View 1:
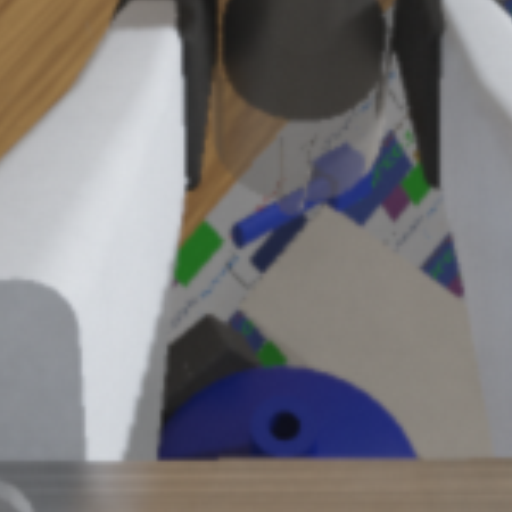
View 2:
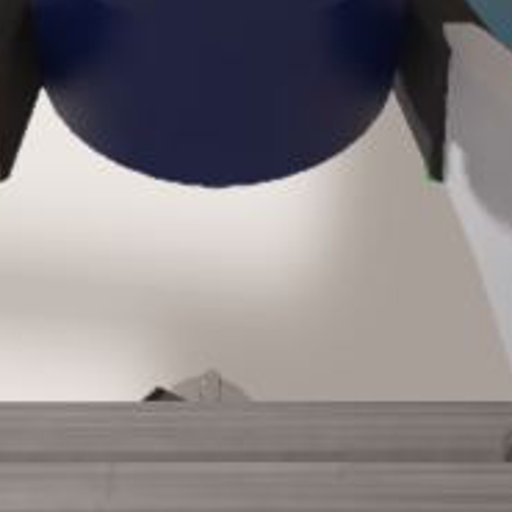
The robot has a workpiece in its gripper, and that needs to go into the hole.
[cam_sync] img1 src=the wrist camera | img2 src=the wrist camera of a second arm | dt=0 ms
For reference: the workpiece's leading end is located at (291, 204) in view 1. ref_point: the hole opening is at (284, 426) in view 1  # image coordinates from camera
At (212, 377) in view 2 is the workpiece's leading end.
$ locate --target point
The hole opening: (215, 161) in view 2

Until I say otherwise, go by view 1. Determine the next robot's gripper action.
Swing the workpiece's rear end 3 degrees further from the camera, pivoting on its tip. Then guide it straight in.
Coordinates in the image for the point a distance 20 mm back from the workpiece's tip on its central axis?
(297, 121)
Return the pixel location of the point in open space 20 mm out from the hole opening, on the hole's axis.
(285, 367)
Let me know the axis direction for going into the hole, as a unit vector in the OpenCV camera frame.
[0.01, 0.68, 0.74]
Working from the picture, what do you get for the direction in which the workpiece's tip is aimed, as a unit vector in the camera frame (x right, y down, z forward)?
[-0.01, 0.64, 0.77]
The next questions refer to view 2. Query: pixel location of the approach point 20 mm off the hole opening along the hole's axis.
(214, 237)
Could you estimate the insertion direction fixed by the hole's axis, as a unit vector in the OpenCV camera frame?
[0.00, -0.72, -0.69]
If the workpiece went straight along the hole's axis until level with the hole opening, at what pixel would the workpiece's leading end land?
(214, 160)
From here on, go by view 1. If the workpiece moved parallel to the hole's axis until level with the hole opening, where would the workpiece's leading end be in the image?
(286, 426)
